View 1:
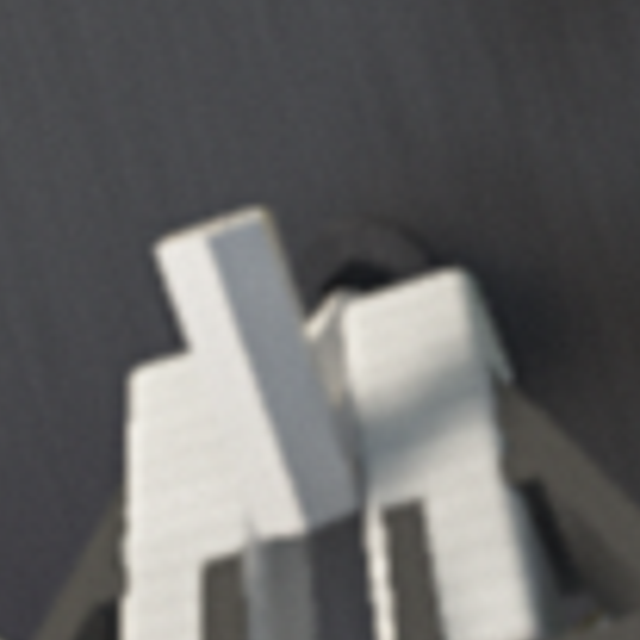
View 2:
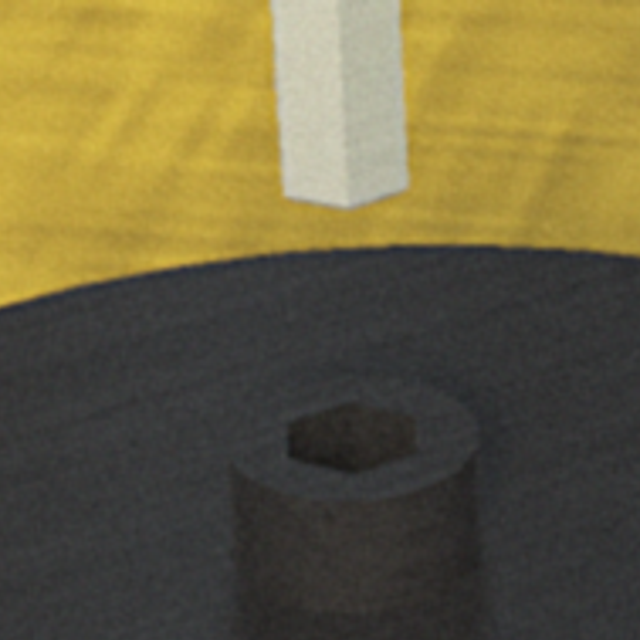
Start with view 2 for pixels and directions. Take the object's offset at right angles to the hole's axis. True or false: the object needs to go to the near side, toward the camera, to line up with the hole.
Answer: True
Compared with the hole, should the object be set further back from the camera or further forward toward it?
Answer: Further forward
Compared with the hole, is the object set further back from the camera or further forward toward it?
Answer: Further back
